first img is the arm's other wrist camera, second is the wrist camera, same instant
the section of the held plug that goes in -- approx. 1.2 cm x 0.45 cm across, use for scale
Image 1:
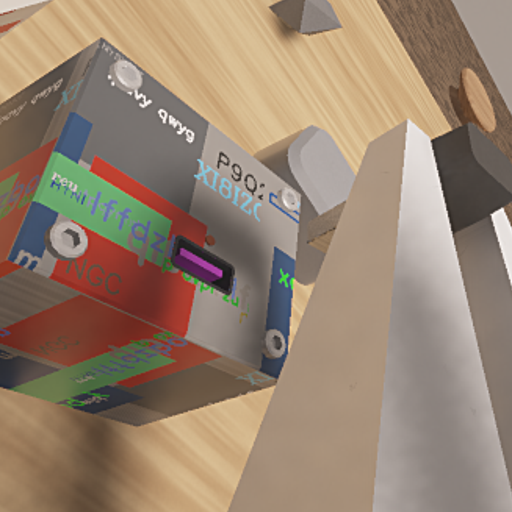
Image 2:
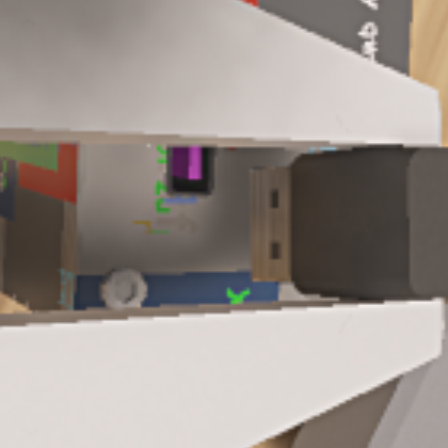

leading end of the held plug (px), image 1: (332, 247)
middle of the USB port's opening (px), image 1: (204, 265)
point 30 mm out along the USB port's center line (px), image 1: (345, 207)
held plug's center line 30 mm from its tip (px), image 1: (479, 168)
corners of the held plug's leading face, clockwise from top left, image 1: (307, 221), (356, 250), (356, 272), (306, 243)
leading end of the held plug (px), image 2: (267, 224)
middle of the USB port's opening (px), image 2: (191, 140)
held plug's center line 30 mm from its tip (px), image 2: (430, 223)
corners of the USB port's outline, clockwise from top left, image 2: (174, 88), (212, 90), (208, 191), (170, 191)
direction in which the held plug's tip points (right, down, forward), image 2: [-0.57, 0.01, 0.82]
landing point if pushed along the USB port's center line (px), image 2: (187, 203)
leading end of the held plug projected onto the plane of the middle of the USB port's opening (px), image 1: (236, 284)
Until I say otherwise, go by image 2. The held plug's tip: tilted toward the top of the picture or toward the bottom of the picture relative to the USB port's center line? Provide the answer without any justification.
down
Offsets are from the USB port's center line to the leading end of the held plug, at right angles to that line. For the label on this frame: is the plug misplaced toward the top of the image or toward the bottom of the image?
Bottom
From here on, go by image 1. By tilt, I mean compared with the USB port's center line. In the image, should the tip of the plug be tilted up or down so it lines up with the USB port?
up
